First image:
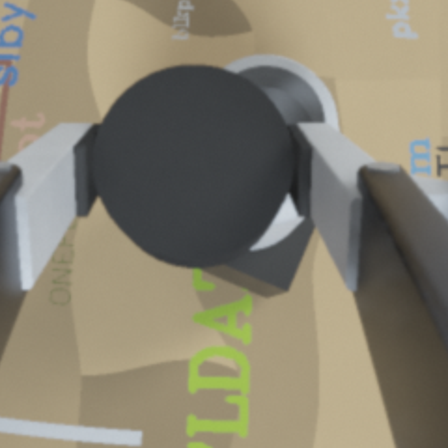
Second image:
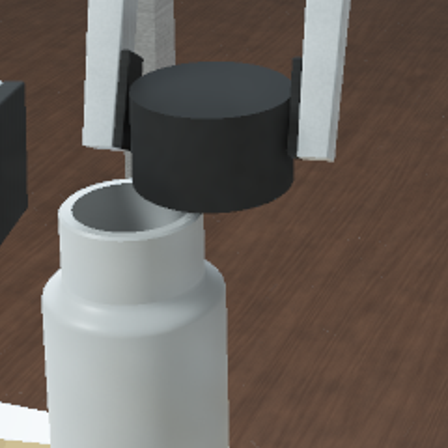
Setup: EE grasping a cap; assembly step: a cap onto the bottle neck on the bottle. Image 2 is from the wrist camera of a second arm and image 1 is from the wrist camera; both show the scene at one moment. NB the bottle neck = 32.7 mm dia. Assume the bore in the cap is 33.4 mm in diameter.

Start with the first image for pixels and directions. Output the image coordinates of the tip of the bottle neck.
(267, 121)
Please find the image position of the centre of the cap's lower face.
(195, 182)
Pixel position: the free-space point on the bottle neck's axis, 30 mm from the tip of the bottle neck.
(280, 76)
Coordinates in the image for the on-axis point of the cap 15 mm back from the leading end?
(193, 167)
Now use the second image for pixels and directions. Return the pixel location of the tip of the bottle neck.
(131, 206)
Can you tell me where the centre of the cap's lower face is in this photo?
(213, 179)
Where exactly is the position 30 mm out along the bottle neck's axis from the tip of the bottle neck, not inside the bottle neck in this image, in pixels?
(126, 81)
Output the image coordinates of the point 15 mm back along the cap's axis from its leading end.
(212, 119)
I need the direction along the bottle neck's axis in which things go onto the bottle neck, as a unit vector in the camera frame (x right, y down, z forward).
[0.00, 0.96, 0.27]
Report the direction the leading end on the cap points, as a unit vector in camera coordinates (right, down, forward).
[0.00, 0.96, 0.28]
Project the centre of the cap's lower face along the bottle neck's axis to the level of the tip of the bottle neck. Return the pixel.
(213, 184)
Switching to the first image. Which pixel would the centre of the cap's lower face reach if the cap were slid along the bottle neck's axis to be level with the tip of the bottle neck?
(195, 183)
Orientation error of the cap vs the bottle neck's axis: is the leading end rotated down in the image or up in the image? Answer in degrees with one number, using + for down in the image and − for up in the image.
0
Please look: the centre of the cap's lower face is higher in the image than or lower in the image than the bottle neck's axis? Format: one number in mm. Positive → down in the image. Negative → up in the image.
14.3
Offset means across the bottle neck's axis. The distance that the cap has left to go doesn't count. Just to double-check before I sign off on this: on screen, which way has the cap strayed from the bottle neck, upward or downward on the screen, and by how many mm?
Downward, 14.3 mm
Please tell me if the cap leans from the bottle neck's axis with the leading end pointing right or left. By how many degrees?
0 deg
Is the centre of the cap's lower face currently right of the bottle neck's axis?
No
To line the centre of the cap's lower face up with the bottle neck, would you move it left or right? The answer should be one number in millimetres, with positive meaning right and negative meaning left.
16.1
